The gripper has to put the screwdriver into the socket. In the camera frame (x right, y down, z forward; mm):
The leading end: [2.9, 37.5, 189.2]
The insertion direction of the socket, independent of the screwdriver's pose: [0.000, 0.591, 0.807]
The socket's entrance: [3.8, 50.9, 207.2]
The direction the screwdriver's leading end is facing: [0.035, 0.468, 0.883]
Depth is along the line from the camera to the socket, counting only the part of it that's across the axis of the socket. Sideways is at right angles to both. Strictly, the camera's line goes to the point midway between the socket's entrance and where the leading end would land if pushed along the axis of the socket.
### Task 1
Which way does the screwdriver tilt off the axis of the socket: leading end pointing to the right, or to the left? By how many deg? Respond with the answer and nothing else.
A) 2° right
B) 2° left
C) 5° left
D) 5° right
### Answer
A
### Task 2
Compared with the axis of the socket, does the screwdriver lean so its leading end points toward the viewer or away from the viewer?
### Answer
Away
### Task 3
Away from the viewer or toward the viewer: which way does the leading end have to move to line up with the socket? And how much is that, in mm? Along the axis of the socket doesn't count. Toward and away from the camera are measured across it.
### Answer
Toward, 0.2 mm
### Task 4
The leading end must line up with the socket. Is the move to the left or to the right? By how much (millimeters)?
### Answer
Right, 0.9 mm
